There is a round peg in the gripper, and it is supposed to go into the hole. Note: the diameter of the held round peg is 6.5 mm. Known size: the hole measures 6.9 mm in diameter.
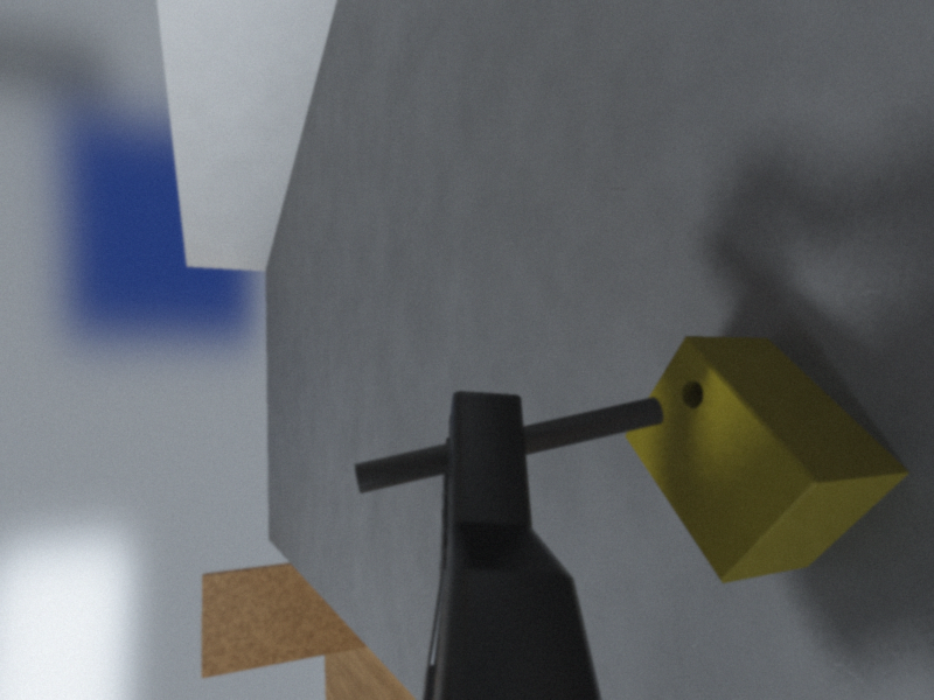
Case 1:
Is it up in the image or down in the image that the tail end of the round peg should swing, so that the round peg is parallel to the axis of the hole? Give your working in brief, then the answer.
Tip at (656, 410)
50 mm back along its center line: (446, 458)
If it were straight, that would be at (457, 418)
The difference has a component of 43.0 px down in the image
At about 4.79 px/mm, that's 43.0 / 4.79 = 9.0 mm
Its tail end leans asin(9.0 / 50) = 10° that way, so its tip points up in the image
Answer: Up
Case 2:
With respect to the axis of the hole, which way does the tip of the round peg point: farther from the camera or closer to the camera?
Closer
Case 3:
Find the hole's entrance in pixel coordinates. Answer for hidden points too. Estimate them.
(691, 394)
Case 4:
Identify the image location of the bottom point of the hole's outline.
(692, 408)
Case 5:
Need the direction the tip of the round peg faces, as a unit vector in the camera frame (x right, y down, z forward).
[0.97, -0.20, 0.13]
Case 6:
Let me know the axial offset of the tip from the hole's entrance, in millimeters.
13.2 mm
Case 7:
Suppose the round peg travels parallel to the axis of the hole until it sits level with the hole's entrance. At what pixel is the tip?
(699, 408)
